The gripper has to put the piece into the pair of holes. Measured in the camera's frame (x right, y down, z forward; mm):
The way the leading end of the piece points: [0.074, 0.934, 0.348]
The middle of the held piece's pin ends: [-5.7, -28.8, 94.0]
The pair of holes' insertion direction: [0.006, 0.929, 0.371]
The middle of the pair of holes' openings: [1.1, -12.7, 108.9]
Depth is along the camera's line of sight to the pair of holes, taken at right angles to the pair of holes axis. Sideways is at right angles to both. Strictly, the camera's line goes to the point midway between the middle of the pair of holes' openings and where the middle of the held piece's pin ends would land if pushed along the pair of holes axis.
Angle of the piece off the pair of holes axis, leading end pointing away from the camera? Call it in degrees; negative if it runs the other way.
-1
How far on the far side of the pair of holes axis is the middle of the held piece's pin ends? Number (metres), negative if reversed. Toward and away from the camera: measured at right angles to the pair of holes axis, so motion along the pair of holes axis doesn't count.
-0.0077
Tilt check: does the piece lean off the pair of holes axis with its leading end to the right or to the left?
Right
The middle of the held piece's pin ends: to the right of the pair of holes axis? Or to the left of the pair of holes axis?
Left
